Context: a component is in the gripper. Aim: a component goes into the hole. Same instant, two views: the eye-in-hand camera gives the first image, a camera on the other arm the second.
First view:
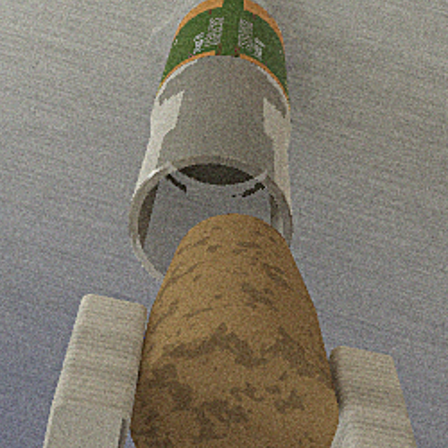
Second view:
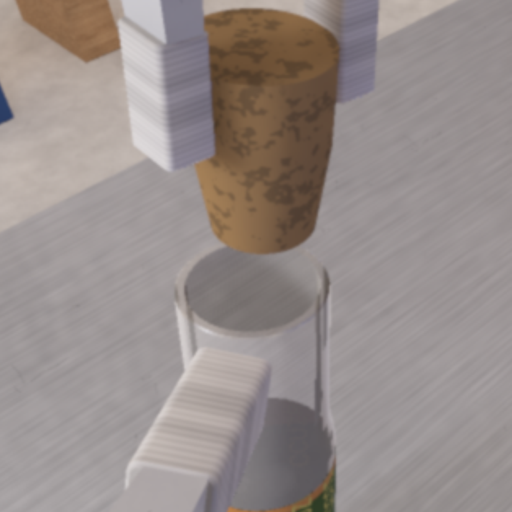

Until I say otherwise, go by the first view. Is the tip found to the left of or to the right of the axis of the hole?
Right

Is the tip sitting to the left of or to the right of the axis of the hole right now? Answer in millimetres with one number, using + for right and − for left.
4.9

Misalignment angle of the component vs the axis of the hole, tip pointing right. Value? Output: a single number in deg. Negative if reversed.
-1.5
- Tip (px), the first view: [233, 265]
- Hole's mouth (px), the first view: [209, 229]
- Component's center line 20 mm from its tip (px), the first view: [233, 329]
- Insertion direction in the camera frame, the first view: [0.03, -0.42, 0.91]
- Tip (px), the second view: [264, 221]
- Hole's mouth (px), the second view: [253, 284]
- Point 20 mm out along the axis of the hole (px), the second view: [248, 213]
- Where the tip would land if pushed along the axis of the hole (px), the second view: [266, 271]
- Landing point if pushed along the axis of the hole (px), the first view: [235, 228]
